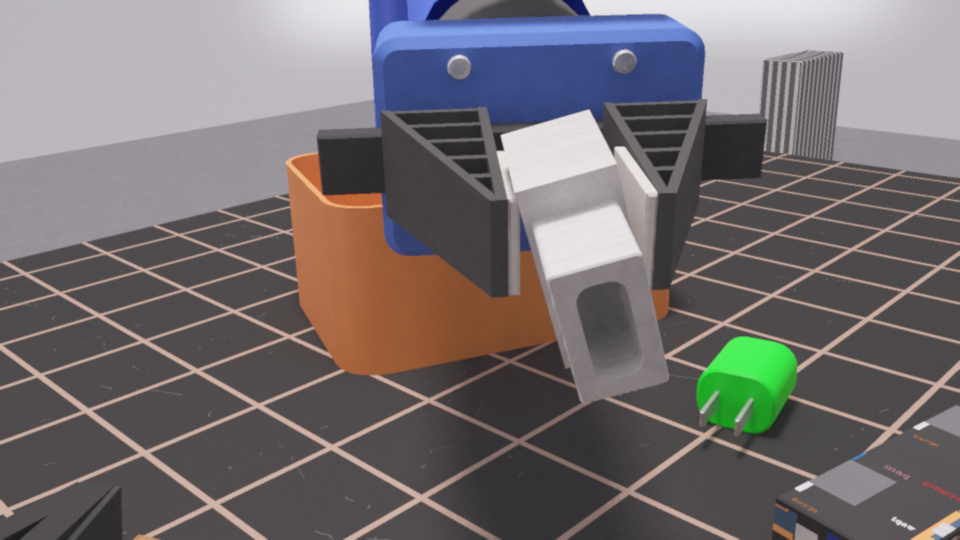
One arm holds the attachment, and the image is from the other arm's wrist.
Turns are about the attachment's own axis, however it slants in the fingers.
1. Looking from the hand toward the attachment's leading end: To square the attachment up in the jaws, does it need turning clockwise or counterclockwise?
Counterclockwise
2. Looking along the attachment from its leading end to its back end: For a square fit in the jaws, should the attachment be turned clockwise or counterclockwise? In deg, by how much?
15° clockwise
